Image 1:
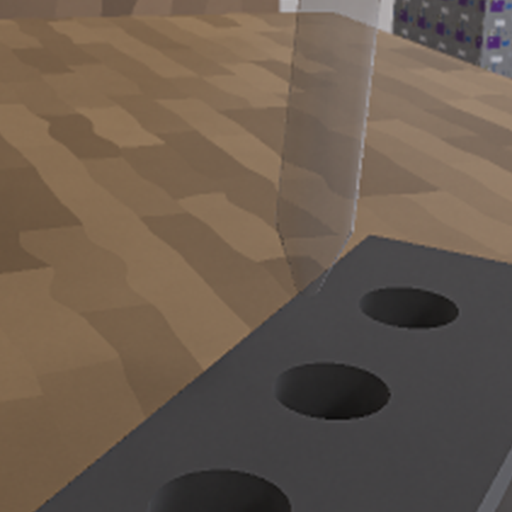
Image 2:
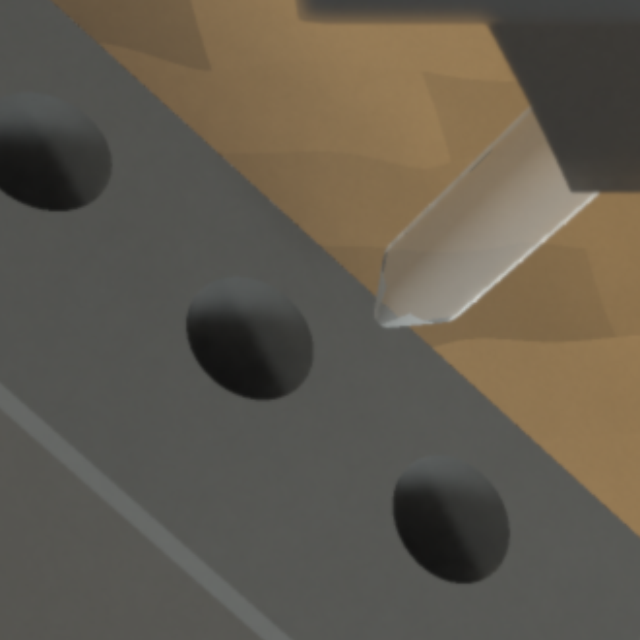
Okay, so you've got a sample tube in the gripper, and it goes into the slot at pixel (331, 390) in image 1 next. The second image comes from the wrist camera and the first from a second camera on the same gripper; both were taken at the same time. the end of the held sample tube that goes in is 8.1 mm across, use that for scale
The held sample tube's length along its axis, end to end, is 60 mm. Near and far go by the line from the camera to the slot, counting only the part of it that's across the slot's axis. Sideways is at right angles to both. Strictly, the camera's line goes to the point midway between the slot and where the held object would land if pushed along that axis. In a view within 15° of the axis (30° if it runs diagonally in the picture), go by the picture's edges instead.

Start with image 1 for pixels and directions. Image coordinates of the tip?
(306, 292)

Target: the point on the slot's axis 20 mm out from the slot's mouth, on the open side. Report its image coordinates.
(345, 192)

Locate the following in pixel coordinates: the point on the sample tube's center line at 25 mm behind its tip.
(332, 58)

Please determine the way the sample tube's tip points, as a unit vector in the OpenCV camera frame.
[-0.11, 0.98, 0.17]

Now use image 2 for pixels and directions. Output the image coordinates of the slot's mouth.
(251, 337)

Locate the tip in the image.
(384, 316)

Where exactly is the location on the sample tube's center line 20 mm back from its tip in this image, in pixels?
(507, 202)

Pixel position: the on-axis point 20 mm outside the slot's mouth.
(366, 217)

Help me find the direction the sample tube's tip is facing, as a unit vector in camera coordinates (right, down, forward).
[-0.56, 0.50, 0.67]

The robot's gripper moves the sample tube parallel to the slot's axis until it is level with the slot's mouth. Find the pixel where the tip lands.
(350, 349)

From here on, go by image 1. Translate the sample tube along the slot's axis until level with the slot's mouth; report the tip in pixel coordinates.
(303, 348)

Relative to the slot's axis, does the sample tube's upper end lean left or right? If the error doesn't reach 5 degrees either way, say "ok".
ok

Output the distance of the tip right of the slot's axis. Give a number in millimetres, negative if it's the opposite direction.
-3.1

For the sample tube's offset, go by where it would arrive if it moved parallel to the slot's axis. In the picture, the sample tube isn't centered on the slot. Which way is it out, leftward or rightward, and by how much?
Leftward, 3.1 mm

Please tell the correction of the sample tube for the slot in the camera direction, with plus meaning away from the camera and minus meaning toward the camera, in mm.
-8.8 mm

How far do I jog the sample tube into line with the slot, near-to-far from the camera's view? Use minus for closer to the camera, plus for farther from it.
-8.8 mm

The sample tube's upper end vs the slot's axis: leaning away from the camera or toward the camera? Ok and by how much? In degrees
toward, 1 degree

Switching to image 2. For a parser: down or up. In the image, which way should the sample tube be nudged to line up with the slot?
up

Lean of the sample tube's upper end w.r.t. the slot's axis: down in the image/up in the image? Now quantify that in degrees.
0 degrees

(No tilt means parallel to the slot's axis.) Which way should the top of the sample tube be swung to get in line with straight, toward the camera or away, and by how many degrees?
Away from the camera, 3°

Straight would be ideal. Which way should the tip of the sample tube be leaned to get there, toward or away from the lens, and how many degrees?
Toward the lens, 3°
